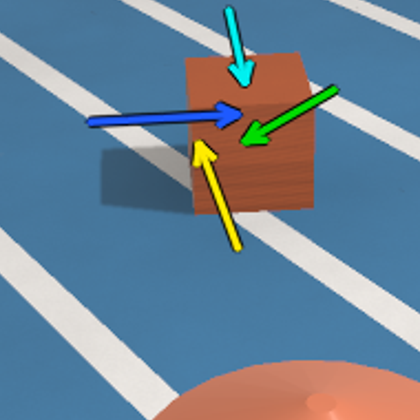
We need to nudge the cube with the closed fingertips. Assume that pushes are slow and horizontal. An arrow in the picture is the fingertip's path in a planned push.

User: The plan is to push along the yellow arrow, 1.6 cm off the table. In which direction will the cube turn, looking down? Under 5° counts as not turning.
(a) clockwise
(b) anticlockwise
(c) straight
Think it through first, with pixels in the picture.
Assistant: The push goes from (237, 247) to (198, 144).
In the picture, it goes mostly up.
The center of mass is at (247, 131).
The push's line passes left of the center of mass.
Pushing up, left of the center of mass, turns it clockwise.
Answer: a
